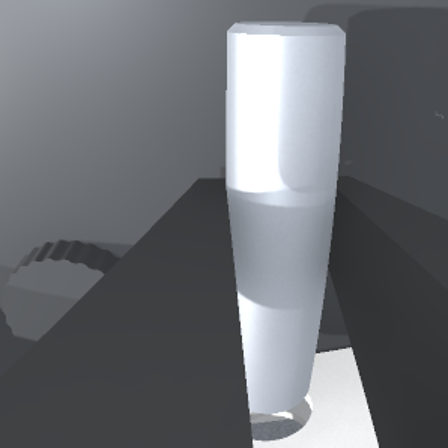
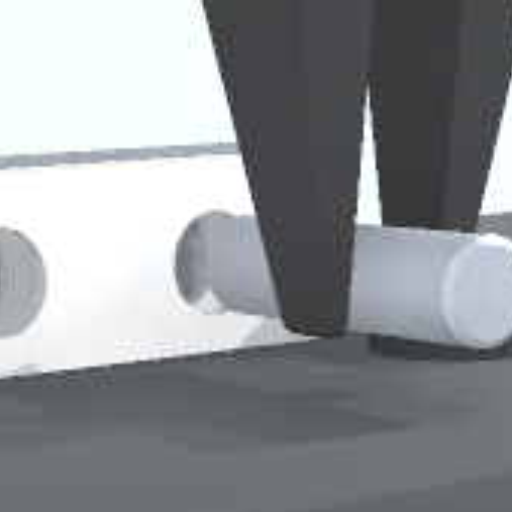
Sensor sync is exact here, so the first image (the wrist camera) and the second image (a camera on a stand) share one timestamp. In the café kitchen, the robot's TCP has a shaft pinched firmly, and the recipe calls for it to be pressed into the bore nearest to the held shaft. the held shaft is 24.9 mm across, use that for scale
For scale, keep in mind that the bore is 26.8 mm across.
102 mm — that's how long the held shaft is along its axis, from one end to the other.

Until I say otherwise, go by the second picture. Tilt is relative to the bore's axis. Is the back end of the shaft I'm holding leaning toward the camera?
Yes.
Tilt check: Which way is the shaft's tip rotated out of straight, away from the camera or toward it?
The tip is rotated 6° away from the camera.
